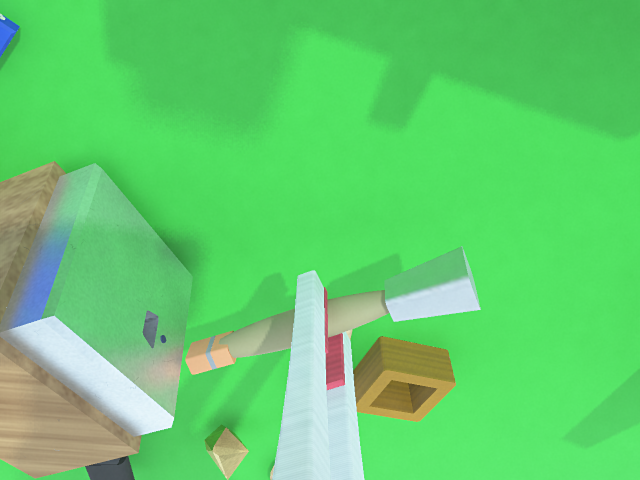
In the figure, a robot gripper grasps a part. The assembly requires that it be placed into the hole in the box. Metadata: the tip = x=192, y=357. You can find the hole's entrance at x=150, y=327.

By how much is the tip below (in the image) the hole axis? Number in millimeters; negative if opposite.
+10.0
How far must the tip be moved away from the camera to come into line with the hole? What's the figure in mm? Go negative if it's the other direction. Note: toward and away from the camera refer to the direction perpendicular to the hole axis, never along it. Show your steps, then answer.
Tip at x=192, y=357, hole at x=150, y=327
Gap along the axis ≈ 1.3 mm
Pushed straight in, it lands at x=188, y=358
Its miss has a component of 28.3 px further from the camera
Scale that way ≈ 2.02 px/mm
Offset = 28.3 / 2.02 = 14.0 mm
Answer: -14.0
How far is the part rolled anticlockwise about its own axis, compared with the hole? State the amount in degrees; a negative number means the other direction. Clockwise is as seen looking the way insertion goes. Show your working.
Across its tip, its midline runs from x=188, y=351 to x=196, y=363
Matched to the hole, that would run from x=187, y=352 to x=197, y=361
So it's rolled about 15° clockwise
Answer: -15
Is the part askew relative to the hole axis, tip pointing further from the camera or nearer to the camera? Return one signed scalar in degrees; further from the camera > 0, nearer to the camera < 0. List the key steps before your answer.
Tip at x=192, y=357
50 mm back along its center line: x=372, y=305
If it were straight, that would be at x=374, y=305
The difference has a component of 1.6 px nearer to the camera
At about 0.75 px/mm, that's 1.6 / 0.75 = 2.1 mm
Its back end leans asin(2.1 / 50) = 2° that way, so its tip points further from the camera
Answer: +2
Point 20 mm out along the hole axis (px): x=224, y=304
